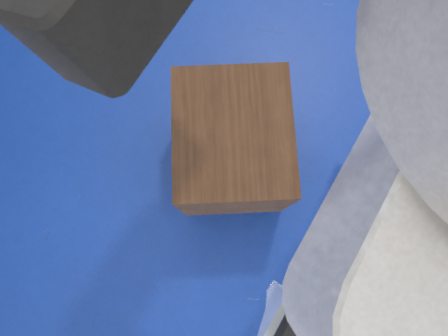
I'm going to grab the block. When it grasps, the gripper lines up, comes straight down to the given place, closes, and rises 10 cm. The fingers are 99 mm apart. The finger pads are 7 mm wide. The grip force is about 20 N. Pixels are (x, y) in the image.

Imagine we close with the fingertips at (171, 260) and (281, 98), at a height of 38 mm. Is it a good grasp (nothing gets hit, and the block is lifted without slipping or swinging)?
No.
